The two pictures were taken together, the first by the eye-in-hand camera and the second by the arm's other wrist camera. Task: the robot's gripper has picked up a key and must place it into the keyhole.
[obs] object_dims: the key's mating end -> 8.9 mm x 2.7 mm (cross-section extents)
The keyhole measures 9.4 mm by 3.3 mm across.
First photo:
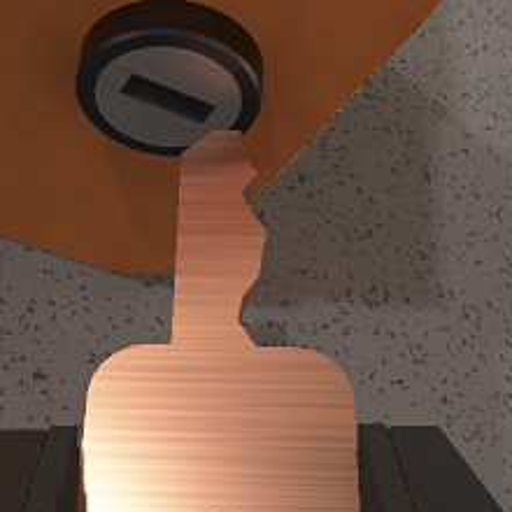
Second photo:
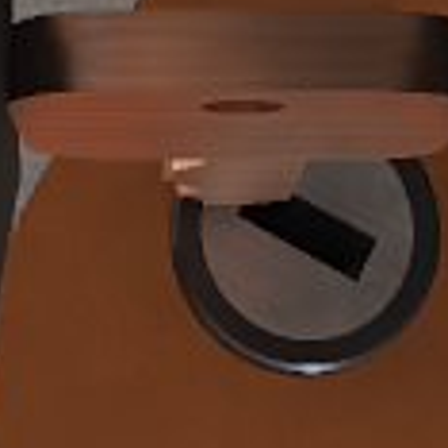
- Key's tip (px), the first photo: (227, 139)
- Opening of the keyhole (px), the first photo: (168, 99)
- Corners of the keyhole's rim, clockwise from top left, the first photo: (132, 72), (216, 106), (202, 124), (119, 92)
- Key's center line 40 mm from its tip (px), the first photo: (217, 507)
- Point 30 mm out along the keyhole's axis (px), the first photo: (140, 357)
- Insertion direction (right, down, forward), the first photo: [0.07, -0.83, 0.55]
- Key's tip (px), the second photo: (222, 184)
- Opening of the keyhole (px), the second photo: (307, 227)
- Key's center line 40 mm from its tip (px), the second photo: (240, 81)
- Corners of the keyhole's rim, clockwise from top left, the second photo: (258, 173), (377, 239), (357, 282), (236, 215)
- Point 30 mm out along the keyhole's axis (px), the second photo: (358, 157)
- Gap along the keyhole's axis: 2.9 mm
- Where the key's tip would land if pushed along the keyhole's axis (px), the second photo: (219, 190)
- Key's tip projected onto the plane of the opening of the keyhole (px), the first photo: (228, 117)
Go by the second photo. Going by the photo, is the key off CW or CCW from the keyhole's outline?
It's off 27.9° CCW.
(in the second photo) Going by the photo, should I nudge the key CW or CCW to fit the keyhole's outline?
Nudge it 27.9° CW.
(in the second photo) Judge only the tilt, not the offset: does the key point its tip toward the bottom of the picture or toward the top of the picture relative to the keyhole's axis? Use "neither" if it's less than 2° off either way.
neither
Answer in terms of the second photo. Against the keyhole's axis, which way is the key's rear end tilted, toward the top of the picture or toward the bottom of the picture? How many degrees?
Down, 1.2°
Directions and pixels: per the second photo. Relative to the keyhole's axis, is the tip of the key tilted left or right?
Right
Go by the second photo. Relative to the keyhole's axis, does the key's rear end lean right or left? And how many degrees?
Left, 1.9°
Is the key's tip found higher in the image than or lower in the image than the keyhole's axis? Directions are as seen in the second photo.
Higher
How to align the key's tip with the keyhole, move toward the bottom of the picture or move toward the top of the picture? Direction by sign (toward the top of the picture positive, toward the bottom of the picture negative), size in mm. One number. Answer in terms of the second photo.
-2.5
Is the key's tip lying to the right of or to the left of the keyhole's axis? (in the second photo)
Left
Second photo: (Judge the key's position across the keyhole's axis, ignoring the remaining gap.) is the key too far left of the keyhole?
yes
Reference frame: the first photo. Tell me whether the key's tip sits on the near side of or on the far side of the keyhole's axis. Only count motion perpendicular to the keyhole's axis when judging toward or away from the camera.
Far side
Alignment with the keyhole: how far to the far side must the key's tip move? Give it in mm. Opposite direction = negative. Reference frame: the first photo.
-2.0
